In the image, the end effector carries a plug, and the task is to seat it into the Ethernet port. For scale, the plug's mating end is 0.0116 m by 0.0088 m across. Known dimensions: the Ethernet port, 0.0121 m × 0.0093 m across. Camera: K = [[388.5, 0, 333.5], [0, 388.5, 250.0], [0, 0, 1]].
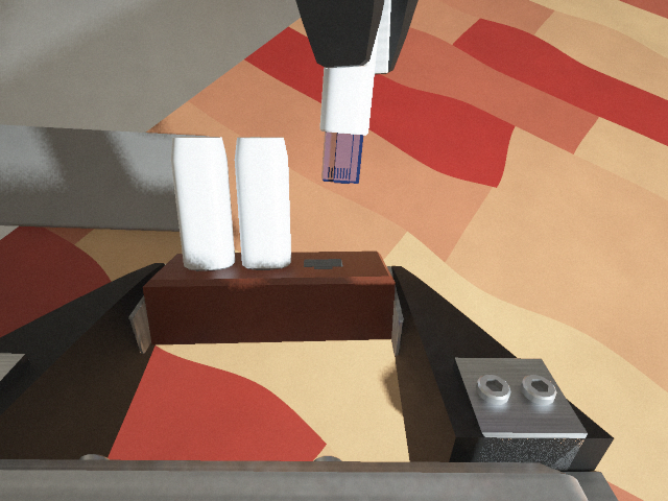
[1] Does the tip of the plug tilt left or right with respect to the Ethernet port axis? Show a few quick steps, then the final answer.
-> Tip at (339, 181)
30 mm back along its center line: (348, 81)
If it were straight, that would be at (340, 81)
The difference has a component of 7.5 px right
At about 3.31 px/mm, that's 7.5 / 3.31 = 2.3 mm
Its tail end leans asin(2.3 / 30) = 4° that way, so its tip points left
Answer: Left

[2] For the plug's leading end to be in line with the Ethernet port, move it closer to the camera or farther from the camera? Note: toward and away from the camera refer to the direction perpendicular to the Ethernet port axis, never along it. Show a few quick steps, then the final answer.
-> Tip at (339, 181), Ethernet port at (323, 262)
Gap along the axis ≈ 24.1 mm
Pushed straight in, it lands at (339, 252)
Its miss has a component of 10.9 px farther from the camera
Scale that way ≈ 0.98 px/mm
Offset = 10.9 / 0.98 = 11.1 mm
Answer: Closer

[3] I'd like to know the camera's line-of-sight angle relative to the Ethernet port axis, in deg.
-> 70°

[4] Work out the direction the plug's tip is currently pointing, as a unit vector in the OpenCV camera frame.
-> [-0.08, 0.95, 0.29]

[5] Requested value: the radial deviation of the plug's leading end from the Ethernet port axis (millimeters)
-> 12.3 mm
